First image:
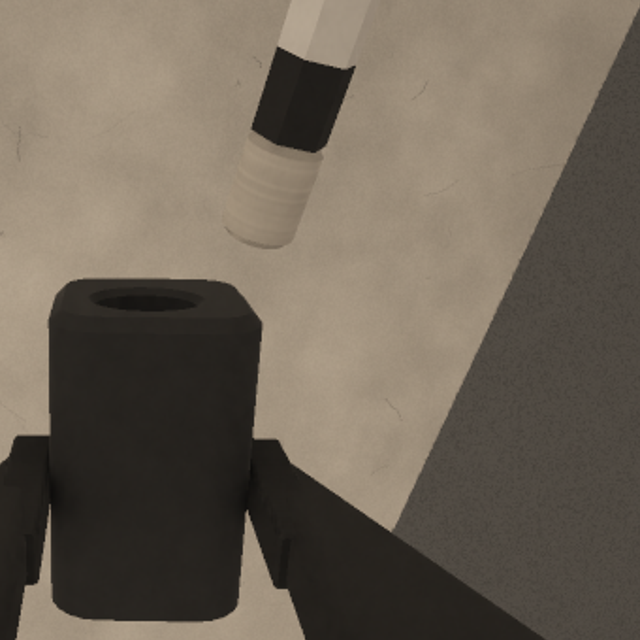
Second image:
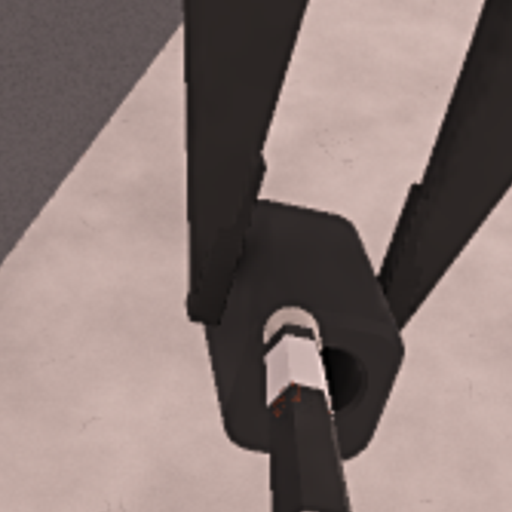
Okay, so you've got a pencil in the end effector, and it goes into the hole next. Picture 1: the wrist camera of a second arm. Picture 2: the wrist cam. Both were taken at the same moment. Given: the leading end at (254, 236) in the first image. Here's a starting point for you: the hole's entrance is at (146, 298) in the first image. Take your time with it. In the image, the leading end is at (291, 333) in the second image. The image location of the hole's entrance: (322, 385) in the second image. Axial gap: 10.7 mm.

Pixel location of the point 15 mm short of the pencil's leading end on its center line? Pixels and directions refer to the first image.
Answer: (298, 109)
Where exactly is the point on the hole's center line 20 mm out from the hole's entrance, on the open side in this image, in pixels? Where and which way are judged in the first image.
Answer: (151, 148)
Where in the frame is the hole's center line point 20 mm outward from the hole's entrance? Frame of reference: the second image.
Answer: (342, 448)
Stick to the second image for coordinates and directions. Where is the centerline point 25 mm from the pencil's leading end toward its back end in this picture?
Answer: (295, 369)
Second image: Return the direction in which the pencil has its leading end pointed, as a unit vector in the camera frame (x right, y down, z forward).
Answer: [0.02, -0.36, 0.93]
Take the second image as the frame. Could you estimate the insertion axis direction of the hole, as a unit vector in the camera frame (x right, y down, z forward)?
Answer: [-0.11, -0.63, 0.77]
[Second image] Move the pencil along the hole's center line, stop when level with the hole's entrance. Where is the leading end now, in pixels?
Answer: (281, 301)
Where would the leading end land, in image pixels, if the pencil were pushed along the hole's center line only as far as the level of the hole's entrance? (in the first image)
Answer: (247, 323)
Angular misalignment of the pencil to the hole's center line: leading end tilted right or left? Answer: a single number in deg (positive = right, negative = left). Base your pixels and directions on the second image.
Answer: 1.9
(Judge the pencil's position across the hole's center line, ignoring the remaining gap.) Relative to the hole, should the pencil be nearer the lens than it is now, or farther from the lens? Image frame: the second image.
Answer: Farther
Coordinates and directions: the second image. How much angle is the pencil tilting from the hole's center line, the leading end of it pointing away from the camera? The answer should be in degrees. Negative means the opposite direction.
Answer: 19.2
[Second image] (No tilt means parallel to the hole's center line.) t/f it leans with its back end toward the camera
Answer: true
